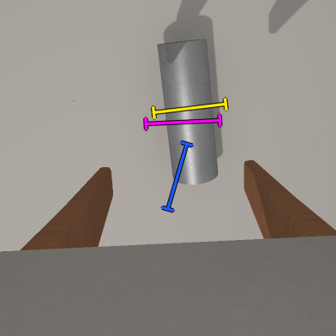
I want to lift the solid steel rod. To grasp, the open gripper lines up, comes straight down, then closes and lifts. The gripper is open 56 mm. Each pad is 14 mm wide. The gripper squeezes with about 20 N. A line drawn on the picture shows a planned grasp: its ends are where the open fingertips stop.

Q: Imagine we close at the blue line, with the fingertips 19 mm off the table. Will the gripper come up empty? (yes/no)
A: yes
